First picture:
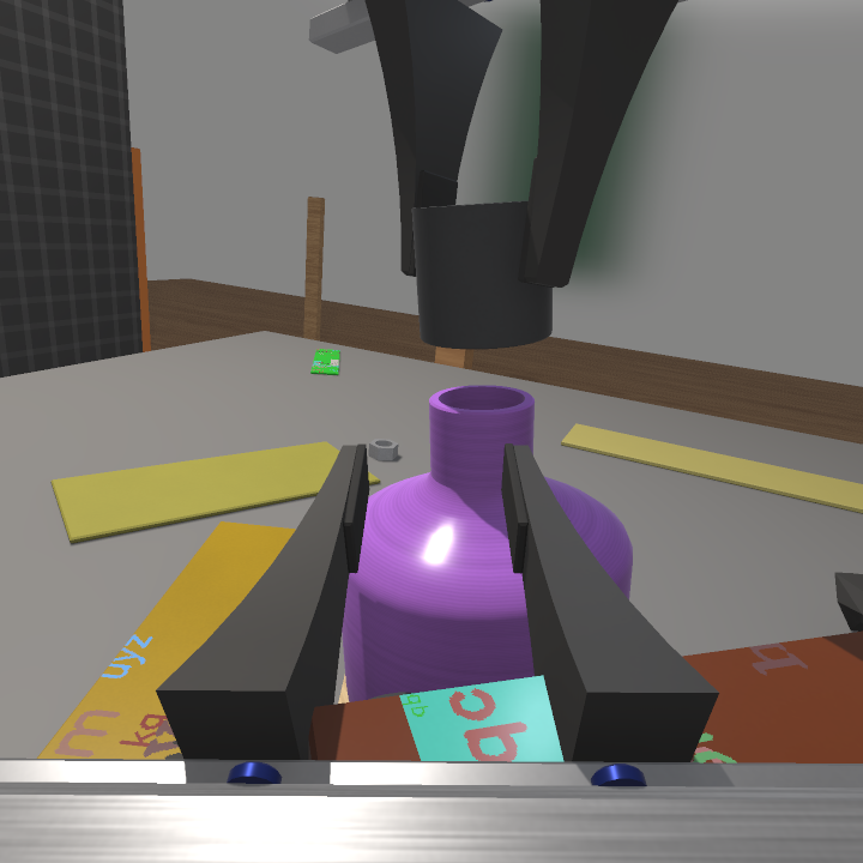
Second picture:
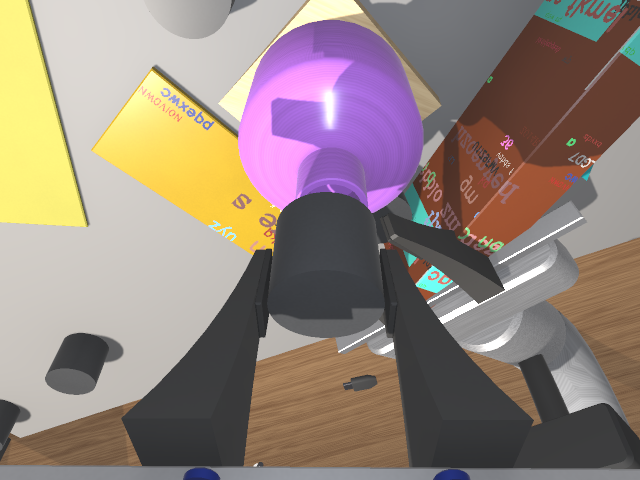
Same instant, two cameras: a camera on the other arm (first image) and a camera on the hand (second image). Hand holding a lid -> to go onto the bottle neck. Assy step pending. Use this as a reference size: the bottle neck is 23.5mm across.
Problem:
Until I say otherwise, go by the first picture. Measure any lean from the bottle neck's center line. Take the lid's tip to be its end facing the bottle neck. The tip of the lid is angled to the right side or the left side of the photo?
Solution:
It is angled to the right side.
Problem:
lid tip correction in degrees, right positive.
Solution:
-1.9
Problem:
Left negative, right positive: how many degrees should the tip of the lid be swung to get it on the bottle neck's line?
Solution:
-1.9°
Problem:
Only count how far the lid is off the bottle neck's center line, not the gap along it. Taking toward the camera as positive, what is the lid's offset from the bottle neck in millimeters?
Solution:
-3.6 mm
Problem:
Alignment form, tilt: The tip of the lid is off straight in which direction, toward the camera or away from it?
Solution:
The tip is off straight by 2.0° away from the camera.
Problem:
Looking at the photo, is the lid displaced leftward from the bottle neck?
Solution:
No
